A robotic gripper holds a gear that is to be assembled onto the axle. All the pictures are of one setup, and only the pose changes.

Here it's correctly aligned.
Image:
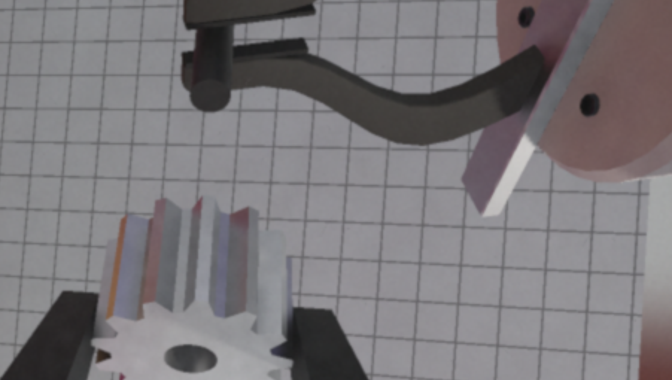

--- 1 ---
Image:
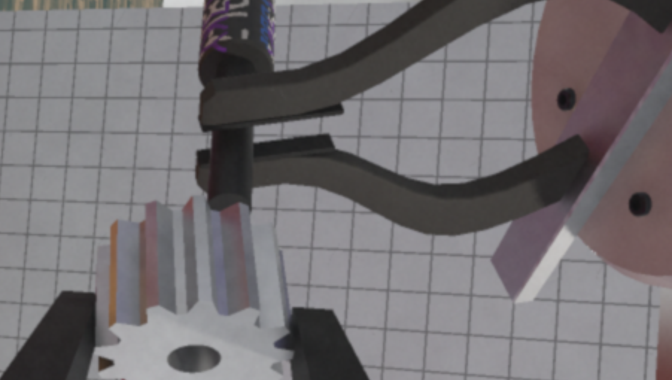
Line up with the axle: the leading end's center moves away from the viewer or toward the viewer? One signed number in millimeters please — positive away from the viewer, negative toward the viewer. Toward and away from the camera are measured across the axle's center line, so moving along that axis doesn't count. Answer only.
2
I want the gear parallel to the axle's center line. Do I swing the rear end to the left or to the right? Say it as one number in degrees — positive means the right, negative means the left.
-6
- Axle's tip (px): (228, 209)

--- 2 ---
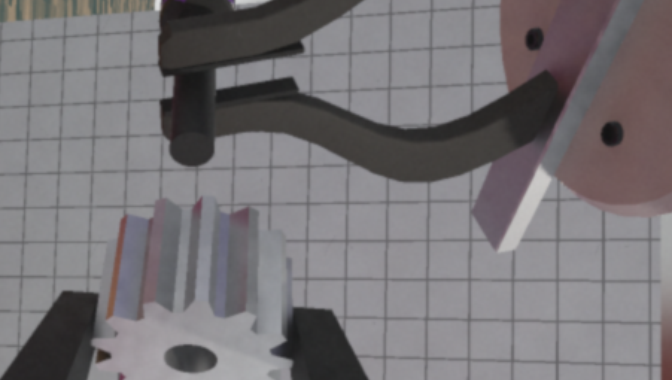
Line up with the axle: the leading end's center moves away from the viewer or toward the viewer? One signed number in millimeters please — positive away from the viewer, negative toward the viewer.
-5
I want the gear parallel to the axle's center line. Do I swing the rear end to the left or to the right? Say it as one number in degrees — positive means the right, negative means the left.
2
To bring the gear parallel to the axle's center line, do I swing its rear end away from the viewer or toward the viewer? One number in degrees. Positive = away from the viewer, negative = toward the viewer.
-1
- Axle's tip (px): (191, 150)

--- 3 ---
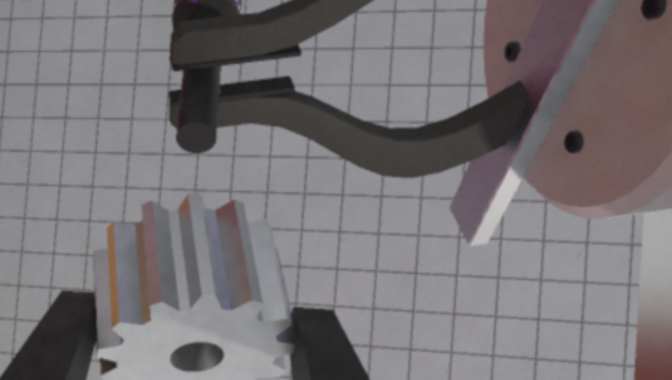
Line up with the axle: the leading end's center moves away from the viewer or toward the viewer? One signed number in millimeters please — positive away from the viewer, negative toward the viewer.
5
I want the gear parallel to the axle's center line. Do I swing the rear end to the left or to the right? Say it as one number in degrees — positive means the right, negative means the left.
-9
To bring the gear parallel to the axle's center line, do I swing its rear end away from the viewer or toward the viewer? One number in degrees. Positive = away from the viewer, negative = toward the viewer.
2
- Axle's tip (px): (196, 138)

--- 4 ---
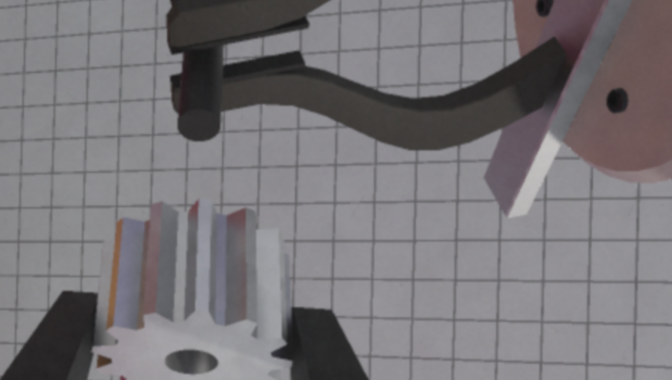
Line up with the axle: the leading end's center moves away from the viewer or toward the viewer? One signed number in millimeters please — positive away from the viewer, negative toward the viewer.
-2
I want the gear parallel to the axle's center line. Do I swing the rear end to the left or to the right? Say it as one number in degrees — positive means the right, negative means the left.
-1
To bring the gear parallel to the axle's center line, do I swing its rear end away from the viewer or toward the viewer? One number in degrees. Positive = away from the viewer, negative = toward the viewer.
-2
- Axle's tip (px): (198, 125)

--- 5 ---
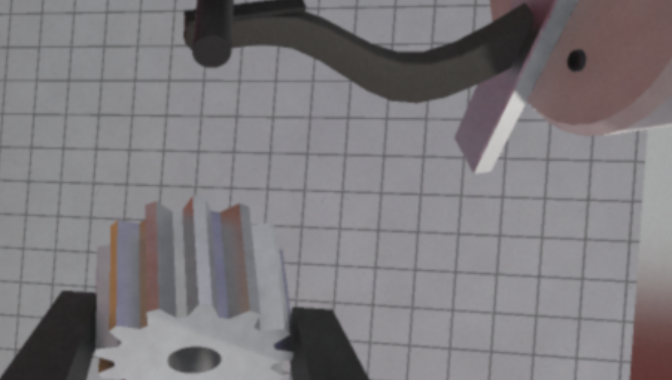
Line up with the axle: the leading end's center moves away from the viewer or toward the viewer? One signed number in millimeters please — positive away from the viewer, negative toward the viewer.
1
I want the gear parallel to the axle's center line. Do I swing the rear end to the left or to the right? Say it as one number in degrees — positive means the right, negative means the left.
-6
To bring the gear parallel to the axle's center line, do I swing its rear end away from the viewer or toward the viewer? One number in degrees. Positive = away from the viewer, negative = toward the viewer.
0
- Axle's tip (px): (211, 52)

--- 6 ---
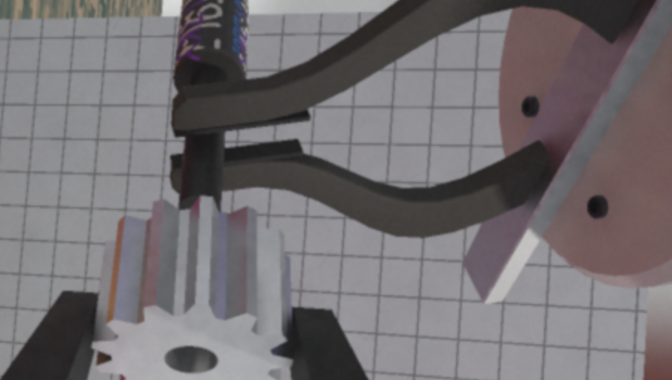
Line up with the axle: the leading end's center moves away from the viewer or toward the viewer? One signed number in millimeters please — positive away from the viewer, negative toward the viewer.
7
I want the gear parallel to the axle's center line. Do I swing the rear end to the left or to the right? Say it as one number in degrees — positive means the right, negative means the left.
-1
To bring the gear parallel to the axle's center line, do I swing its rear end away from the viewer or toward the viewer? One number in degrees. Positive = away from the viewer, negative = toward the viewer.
-2
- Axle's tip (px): (199, 210)

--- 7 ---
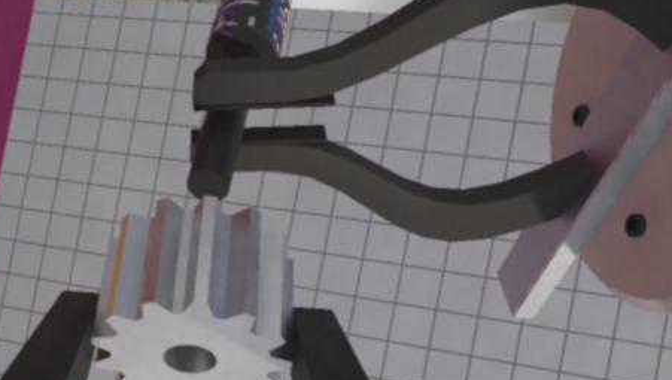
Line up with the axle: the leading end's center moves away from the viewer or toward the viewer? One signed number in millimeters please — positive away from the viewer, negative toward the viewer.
3
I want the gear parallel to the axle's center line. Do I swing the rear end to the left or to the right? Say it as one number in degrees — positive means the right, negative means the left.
-7
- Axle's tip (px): (207, 186)
